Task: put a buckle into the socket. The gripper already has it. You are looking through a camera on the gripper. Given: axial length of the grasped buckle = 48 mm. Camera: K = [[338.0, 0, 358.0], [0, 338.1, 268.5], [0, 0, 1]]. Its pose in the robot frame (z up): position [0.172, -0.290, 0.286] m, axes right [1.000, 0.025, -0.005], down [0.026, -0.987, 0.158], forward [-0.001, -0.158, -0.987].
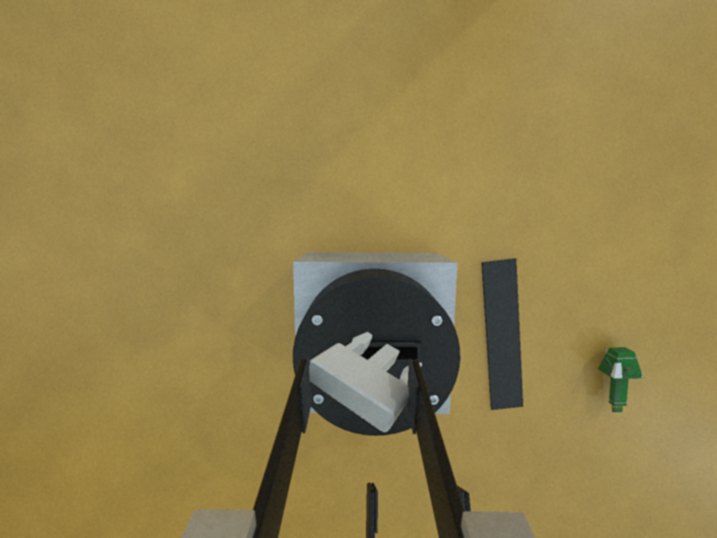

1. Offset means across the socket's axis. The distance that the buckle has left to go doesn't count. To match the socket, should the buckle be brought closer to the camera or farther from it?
Farther
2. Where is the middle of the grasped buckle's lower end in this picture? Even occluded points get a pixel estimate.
(390, 353)
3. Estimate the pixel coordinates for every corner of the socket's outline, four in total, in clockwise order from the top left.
(355, 346), (417, 346), (417, 359), (355, 359)
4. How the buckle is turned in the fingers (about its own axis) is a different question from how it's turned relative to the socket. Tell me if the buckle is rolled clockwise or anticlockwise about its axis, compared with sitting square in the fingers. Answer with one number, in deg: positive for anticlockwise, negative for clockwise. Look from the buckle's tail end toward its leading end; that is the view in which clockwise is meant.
-21
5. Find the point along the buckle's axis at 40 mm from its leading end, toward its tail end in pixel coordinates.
(355, 386)
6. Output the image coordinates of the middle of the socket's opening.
(386, 353)
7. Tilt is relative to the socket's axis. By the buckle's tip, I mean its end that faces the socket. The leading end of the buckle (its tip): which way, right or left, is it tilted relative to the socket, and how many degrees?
Right, 26°
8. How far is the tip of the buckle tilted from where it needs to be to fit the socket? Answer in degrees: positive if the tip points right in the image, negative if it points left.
+26°
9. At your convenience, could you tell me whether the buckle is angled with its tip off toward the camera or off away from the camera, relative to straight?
Away
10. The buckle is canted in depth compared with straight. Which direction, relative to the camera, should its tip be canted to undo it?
Toward the camera
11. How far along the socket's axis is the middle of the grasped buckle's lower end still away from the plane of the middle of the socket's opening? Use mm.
23.4 mm
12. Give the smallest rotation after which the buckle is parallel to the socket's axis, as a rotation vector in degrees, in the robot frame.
[0, 27, 0]
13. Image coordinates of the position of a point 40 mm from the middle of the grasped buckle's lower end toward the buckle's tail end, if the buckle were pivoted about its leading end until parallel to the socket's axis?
(399, 393)
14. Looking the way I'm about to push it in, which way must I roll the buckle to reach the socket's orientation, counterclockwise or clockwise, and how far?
Counterclockwise, 21°.
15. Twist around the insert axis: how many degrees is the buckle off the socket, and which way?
21°, clockwise
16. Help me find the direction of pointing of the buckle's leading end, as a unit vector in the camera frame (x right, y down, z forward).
[0.45, -0.12, 0.88]
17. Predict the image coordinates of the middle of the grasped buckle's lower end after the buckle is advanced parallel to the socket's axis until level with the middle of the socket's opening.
(387, 337)
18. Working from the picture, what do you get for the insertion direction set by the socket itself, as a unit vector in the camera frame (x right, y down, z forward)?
[0.00, -0.16, 0.99]
